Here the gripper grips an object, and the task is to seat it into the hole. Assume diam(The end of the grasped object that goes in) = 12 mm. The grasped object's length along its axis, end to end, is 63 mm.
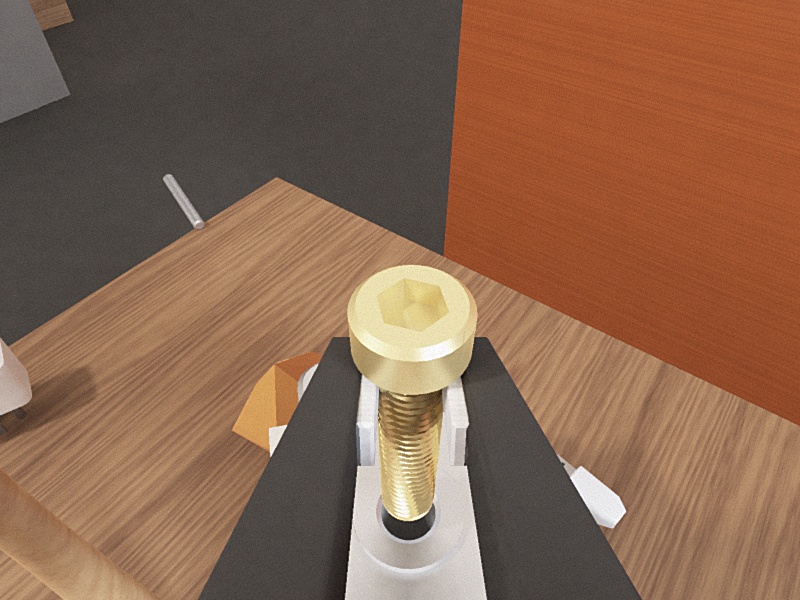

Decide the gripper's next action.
It's lined up and straight, so guide it straight in.
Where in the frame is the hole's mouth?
(408, 510)
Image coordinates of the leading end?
(407, 495)
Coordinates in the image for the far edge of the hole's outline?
(409, 484)
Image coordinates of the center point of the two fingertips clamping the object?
(409, 352)
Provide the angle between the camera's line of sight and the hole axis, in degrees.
23°
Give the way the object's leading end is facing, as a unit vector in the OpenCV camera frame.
[0.00, 0.69, 0.72]
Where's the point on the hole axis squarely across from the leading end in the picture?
(408, 495)
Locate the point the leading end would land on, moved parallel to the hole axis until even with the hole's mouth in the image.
(407, 510)
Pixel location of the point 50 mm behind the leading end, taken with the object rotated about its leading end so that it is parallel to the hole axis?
(411, 357)
